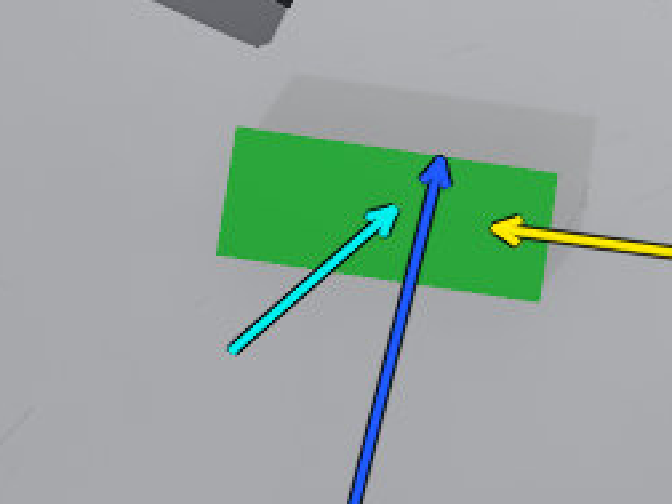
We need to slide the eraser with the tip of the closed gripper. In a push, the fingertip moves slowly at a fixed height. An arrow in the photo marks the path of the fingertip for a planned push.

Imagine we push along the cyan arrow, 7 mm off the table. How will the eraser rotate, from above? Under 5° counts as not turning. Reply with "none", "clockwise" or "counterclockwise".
clockwise
